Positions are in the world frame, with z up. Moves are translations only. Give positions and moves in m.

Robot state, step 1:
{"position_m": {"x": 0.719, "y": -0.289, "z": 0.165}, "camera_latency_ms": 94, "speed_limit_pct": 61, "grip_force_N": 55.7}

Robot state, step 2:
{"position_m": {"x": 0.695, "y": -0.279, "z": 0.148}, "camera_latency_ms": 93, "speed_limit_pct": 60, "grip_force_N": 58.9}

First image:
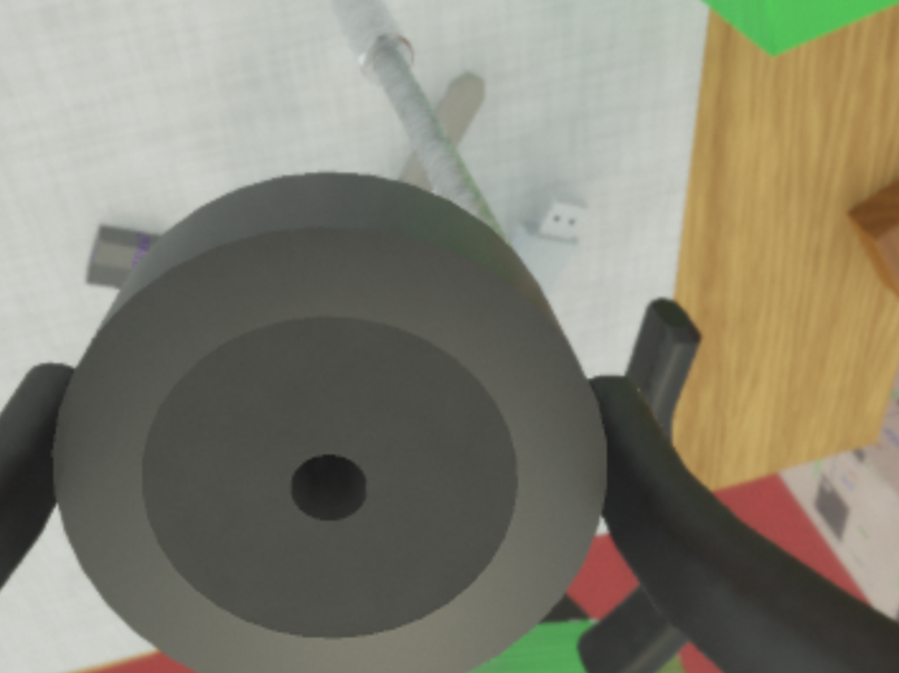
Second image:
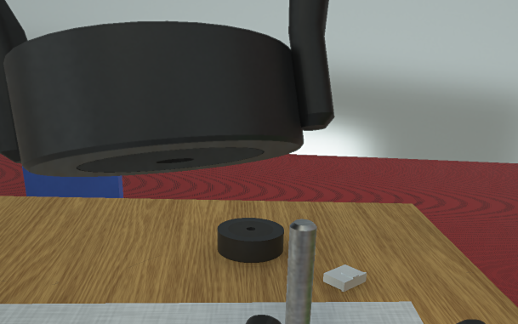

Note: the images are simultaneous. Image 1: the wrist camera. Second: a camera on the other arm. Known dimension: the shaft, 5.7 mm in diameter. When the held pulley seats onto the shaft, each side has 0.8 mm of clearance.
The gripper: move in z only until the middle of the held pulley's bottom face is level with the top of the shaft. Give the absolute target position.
{"x": 0.695, "y": -0.279, "z": 0.137}
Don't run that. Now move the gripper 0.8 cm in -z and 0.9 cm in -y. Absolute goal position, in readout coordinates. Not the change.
{"x": 0.695, "y": -0.288, "z": 0.140}
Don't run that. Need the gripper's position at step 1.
{"x": 0.719, "y": -0.289, "z": 0.165}
